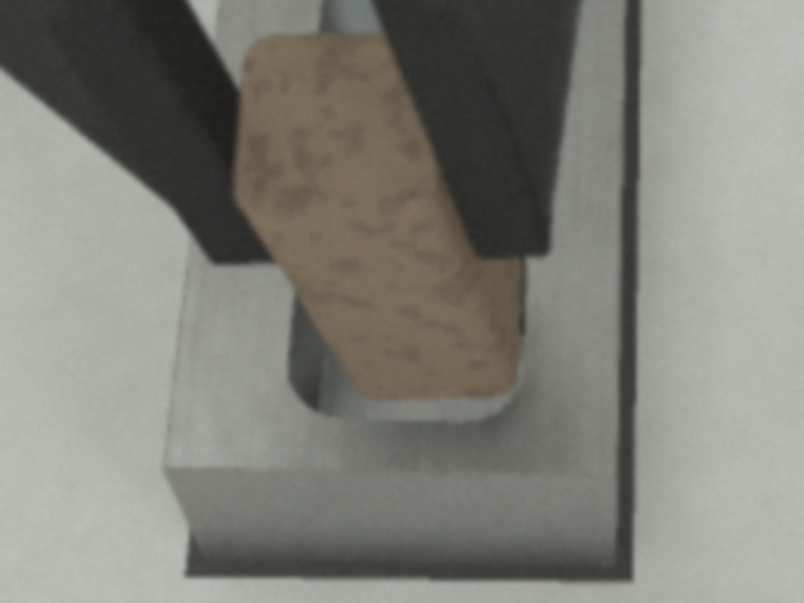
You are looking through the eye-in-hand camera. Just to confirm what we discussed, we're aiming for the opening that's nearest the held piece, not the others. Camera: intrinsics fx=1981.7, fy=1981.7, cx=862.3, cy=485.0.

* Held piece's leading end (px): [439, 325]
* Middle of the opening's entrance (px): [409, 317]
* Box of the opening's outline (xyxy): [281, 214, 529, 422]
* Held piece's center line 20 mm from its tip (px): [394, 233]
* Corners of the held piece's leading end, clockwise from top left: [362, 254], [522, 250], [518, 398], [353, 402]
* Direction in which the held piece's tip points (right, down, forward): [0.00, 0.33, 0.94]
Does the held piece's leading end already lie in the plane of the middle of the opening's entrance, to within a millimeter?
No
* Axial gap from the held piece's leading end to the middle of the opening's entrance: 4.6 mm
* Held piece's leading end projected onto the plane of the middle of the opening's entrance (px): [442, 347]
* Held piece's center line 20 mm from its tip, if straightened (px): [422, 217]
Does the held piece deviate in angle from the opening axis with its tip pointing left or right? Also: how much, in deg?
8 degrees right
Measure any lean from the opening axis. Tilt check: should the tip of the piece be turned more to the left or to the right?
left
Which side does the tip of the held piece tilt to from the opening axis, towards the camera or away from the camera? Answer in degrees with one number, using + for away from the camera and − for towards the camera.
+3
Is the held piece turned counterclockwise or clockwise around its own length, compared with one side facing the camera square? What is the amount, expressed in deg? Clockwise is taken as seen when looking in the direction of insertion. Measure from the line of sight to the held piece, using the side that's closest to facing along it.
26 degrees clockwise
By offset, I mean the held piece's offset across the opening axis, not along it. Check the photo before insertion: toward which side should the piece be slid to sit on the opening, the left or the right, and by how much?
The left, 2.7 mm
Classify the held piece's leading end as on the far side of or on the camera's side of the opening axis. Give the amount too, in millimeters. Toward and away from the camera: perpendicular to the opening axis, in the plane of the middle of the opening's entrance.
4.0 mm to the camera's side
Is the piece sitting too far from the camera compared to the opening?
No
